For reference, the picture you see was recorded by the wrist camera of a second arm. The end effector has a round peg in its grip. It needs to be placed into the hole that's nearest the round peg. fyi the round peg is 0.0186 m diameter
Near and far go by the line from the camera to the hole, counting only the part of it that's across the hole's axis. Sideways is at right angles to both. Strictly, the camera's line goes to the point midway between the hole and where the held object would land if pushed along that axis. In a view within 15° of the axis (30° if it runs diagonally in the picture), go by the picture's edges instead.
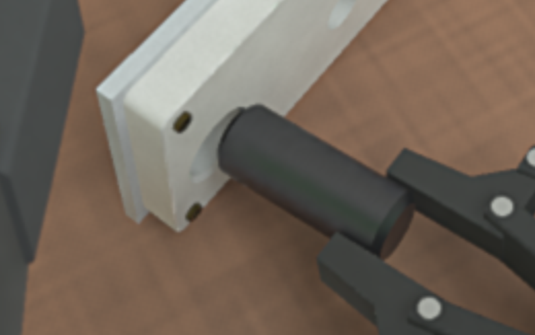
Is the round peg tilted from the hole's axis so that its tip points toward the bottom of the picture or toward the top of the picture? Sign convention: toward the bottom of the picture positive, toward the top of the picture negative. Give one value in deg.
4
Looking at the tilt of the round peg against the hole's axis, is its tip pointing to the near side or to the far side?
Far side
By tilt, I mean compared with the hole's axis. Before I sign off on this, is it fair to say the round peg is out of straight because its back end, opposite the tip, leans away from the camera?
No
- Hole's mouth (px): [219, 144]
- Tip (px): [235, 134]
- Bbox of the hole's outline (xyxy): [192, 110, 244, 178]
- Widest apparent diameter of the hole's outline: 82 px
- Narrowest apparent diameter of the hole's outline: 26 px
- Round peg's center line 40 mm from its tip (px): [375, 218]
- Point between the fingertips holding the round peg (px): [363, 213]
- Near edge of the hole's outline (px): [208, 137]
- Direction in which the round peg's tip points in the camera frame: [-0.82, -0.42, 0.38]
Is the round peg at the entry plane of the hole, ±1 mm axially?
Yes
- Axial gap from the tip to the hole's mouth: 0.9 mm
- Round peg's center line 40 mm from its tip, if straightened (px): [371, 230]
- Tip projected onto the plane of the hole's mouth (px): [233, 132]
